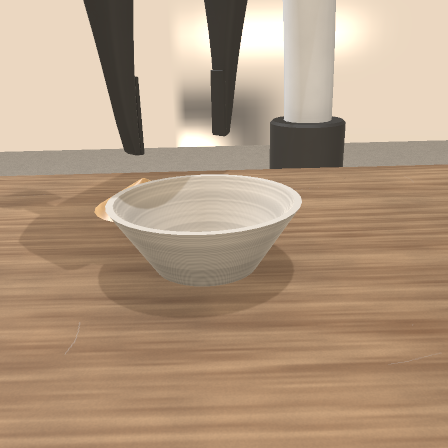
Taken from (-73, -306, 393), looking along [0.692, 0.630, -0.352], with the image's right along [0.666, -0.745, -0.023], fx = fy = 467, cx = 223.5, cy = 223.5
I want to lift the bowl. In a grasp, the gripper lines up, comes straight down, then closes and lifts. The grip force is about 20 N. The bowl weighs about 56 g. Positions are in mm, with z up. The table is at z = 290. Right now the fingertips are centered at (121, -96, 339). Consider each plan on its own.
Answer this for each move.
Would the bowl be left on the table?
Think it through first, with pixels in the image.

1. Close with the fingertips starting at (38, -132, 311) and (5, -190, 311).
Open fingertips: (107, 241) and (127, 313)
Their height above the table: 21 mm
Way in: a finger hits the bowl at (115, 212).
Answer: Yes

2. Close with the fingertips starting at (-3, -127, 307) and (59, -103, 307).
Open fingertips: (17, 277) and (109, 222)
Their height above the table: 17 mm
Way in: clear.
Between the pads: nothing. They close 2 mm to the side of it.
Answer: Yes
